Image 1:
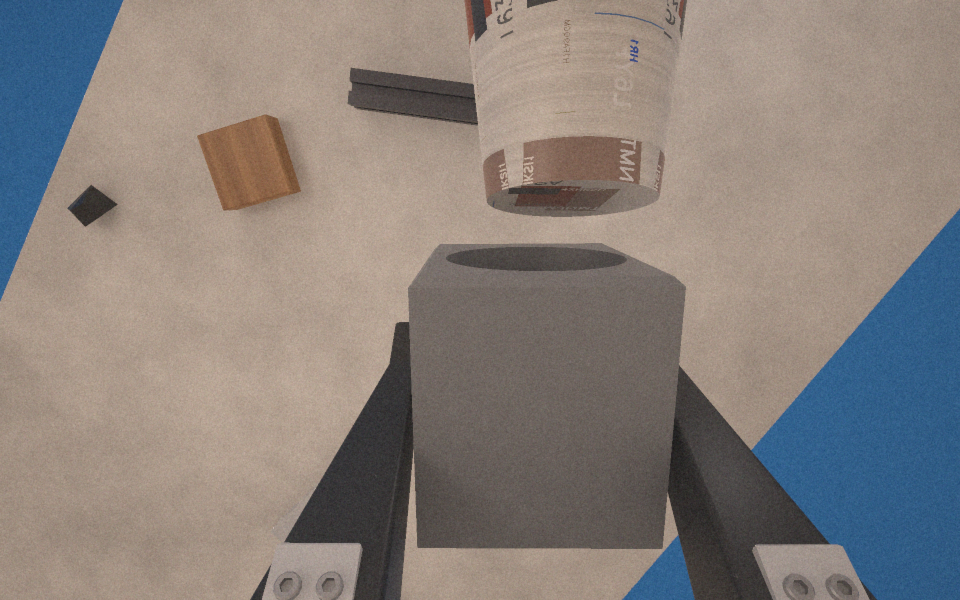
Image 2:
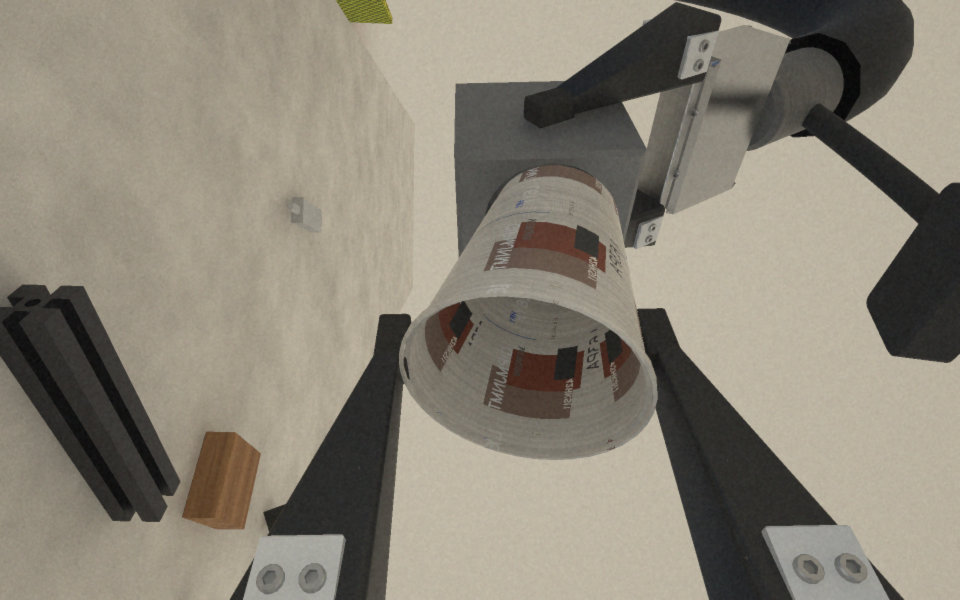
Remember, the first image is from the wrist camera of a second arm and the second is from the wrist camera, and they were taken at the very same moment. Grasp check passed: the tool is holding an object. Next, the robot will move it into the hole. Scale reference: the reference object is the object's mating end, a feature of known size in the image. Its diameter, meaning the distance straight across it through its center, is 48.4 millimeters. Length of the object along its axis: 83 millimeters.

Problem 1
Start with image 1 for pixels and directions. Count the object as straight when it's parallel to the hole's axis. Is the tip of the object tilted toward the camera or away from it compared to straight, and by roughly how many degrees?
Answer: Toward the camera, 14°
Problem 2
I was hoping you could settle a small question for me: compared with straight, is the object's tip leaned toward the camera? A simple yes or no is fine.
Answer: Yes
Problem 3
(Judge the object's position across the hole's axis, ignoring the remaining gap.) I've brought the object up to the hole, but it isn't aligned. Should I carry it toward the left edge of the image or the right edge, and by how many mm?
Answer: The left edge, 10 mm
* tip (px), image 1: (570, 201)
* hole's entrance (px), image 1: (534, 256)
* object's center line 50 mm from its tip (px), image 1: (572, 29)
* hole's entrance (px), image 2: (546, 219)
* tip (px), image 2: (554, 222)
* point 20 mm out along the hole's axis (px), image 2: (552, 248)
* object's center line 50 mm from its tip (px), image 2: (537, 309)
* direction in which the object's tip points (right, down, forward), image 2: [0.23, -0.68, 0.70]
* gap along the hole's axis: 16 mm
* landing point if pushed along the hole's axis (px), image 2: (549, 199)
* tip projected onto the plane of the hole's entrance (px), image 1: (568, 256)
